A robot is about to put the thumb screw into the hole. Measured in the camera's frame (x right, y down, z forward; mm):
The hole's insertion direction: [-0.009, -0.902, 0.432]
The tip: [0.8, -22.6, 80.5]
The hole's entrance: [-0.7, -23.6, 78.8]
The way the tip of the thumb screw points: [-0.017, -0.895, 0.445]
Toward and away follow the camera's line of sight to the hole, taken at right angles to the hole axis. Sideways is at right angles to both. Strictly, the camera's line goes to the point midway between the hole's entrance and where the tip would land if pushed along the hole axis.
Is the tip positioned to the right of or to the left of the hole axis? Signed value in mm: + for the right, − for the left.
1.5

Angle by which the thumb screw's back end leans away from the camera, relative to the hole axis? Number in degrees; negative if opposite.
-0.8

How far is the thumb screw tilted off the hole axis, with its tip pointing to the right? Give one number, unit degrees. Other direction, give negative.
-0.5

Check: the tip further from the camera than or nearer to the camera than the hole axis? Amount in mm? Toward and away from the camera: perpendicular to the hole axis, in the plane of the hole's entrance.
further, 2.0 mm
